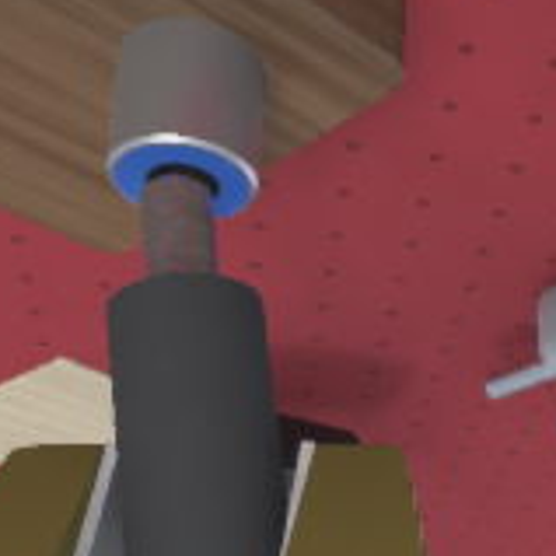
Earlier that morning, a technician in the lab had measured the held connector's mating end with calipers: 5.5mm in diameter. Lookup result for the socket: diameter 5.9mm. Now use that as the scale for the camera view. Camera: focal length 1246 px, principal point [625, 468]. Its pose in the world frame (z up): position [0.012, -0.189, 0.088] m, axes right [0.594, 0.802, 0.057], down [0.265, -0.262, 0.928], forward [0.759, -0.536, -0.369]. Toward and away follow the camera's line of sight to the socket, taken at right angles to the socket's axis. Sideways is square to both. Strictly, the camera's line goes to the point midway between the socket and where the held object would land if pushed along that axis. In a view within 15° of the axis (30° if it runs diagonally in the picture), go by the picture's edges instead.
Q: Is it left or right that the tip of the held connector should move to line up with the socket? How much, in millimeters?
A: right, 0.6 mm
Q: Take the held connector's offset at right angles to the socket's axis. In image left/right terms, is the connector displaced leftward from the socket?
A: Yes
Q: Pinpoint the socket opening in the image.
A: [183, 183]
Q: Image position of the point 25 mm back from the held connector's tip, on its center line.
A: [202, 476]
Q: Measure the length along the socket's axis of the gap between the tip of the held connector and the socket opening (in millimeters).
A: 2.0 mm
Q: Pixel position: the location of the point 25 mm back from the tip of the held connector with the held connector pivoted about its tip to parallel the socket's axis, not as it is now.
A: [148, 474]
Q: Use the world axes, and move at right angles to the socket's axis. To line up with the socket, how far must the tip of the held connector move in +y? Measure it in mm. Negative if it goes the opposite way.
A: -1.6
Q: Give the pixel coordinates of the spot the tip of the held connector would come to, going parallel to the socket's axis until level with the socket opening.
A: [176, 166]
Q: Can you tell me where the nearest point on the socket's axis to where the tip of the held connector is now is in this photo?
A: [181, 203]
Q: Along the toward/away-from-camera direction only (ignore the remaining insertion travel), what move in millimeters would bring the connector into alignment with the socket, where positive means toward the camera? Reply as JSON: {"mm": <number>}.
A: {"mm": -2.3}
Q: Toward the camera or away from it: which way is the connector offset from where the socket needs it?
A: Toward
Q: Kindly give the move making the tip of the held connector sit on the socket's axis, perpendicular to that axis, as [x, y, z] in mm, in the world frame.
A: [1.8, -1.6, 0.0]
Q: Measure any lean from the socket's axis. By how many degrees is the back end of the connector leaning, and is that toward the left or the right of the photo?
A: 8.7°, toward the right.
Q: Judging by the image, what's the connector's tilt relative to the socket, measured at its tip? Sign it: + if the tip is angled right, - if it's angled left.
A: -8.7°
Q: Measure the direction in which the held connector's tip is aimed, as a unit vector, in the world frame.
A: [-0.13, -0.07, -0.99]
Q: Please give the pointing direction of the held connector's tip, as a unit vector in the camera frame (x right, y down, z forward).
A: [-0.19, -0.93, 0.30]
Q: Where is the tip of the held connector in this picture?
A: [174, 187]
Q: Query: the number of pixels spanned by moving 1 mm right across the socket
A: 12.9
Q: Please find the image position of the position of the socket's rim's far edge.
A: [181, 202]
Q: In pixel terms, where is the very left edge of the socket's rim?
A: [145, 177]
